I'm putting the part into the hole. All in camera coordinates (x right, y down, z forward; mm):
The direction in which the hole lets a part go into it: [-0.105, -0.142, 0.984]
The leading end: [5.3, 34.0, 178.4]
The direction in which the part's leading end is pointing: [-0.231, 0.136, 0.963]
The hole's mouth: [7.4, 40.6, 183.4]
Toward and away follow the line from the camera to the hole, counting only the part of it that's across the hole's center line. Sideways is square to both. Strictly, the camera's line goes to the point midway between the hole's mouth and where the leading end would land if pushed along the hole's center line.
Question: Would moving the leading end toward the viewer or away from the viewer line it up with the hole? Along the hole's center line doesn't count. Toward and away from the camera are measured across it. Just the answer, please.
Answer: Away
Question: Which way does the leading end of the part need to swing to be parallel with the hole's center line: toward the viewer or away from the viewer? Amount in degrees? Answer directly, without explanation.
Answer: Toward, 12°
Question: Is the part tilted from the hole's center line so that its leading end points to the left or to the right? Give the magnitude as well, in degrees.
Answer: Left, 13°
